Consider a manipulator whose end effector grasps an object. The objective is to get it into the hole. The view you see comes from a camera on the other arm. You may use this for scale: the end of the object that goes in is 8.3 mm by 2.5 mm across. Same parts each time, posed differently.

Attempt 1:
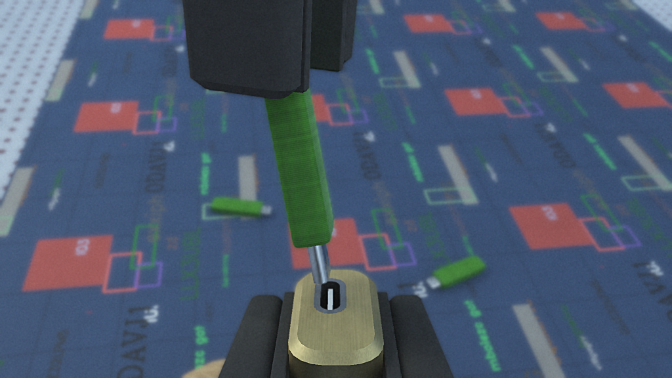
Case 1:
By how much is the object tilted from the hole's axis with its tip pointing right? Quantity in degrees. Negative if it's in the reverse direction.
10

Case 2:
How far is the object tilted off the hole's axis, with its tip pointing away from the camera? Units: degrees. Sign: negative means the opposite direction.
-11

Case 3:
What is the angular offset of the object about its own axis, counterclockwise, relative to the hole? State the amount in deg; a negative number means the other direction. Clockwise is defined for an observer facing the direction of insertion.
-2

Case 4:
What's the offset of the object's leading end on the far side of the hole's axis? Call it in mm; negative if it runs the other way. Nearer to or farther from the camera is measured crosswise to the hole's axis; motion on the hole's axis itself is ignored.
1.7

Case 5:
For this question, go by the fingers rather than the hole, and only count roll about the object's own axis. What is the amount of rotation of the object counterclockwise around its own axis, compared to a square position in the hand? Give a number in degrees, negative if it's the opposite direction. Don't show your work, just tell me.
18
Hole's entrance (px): [330, 295]
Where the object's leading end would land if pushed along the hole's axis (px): [323, 289]

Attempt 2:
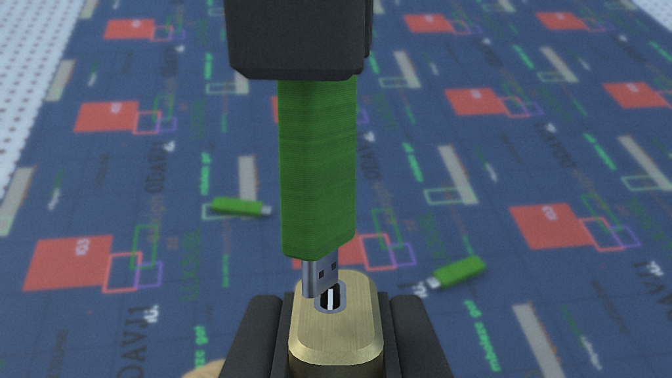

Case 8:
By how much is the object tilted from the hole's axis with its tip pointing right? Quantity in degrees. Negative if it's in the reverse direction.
0

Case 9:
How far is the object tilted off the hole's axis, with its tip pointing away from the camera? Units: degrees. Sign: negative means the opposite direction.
-6

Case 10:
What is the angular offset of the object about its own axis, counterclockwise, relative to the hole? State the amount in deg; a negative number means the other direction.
-30

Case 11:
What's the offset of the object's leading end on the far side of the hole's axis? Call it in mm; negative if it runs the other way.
-6.0

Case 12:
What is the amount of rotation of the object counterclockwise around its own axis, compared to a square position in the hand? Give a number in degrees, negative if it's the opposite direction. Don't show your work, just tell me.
-24
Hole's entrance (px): [330, 295]
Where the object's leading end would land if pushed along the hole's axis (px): [321, 315]

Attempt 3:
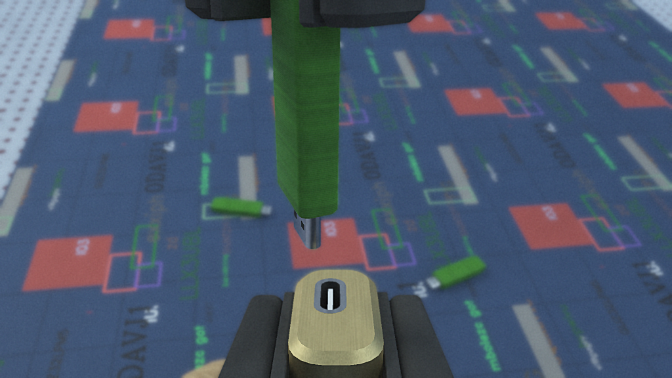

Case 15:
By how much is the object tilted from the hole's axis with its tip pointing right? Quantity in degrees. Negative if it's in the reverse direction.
0

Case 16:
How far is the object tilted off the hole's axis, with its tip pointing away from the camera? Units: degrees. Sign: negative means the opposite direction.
7

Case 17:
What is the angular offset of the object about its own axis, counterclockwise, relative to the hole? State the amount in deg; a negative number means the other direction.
21

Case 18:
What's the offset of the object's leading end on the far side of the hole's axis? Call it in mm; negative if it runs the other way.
-0.3
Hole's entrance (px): [330, 295]
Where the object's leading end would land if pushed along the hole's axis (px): [308, 296]

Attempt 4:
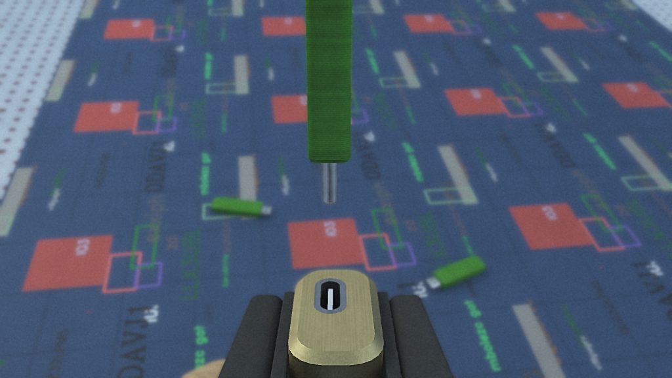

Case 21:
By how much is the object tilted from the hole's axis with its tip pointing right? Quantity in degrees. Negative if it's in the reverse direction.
0

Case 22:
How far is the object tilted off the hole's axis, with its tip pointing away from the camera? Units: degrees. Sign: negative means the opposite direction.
0

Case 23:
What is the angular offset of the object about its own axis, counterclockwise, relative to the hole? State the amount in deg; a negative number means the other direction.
0

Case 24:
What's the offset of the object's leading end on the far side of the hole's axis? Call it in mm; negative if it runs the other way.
0.0
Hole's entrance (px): [330, 295]
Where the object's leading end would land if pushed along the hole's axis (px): [330, 295]

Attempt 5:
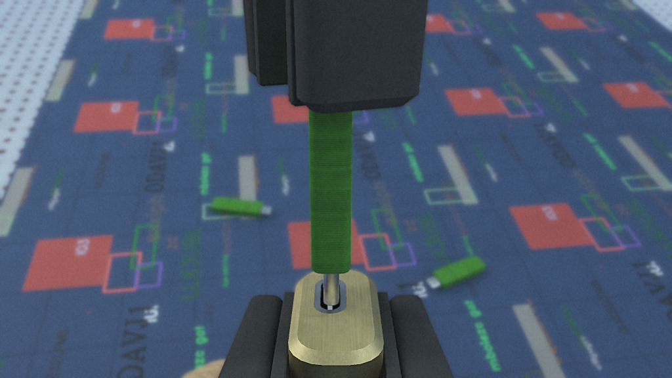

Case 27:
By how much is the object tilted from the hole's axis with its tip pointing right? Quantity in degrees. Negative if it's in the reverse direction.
0

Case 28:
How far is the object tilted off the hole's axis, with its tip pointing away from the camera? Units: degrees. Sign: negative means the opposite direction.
0

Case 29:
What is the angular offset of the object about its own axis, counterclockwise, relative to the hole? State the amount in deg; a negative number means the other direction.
0

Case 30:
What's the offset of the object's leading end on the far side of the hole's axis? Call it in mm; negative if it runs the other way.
0.0

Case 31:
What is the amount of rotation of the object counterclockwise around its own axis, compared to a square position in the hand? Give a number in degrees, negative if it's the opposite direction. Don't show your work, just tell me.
-22
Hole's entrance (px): [330, 295]
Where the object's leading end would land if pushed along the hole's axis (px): [331, 295]

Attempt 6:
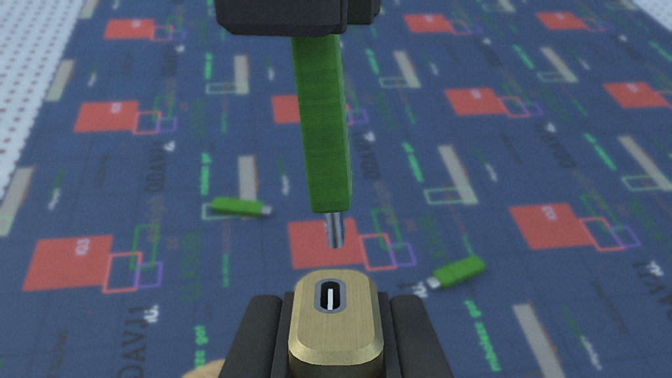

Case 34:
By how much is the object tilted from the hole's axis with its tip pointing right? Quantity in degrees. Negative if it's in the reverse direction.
5

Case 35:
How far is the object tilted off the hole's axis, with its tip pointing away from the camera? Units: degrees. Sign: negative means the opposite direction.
-2

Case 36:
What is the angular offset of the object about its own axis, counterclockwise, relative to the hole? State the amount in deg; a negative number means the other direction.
-3

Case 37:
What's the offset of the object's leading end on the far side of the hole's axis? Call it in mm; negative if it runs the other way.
2.3
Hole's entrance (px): [330, 295]
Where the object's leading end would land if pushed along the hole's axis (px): [337, 287]

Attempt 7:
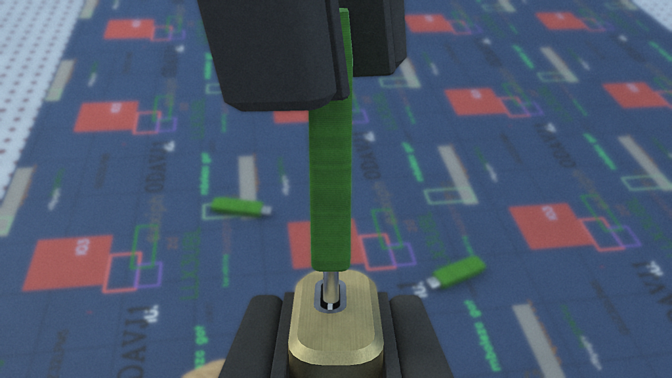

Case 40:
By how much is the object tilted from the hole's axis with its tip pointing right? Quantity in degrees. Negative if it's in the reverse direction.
0

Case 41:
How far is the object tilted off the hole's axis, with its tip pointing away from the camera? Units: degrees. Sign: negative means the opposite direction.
0

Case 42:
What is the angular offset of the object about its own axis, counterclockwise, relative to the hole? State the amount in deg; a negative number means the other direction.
0

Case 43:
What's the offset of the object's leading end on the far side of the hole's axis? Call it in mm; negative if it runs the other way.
0.1

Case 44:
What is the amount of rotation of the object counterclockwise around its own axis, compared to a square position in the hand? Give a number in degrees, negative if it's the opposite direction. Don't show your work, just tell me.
28
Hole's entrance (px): [330, 295]
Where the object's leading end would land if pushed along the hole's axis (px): [331, 294]

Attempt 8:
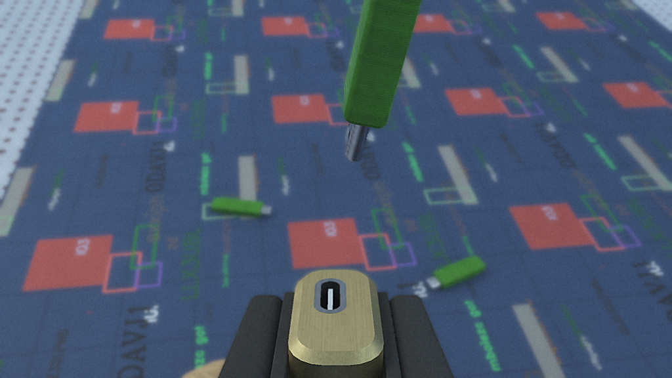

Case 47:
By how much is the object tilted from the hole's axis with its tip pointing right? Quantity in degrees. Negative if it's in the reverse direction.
-12

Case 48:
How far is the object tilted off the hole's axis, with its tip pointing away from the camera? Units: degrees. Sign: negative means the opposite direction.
12

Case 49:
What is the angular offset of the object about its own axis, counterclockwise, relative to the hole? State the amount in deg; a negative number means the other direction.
0

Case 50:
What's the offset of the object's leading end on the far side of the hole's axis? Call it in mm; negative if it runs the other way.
0.5
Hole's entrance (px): [330, 295]
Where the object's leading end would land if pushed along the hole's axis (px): [351, 293]
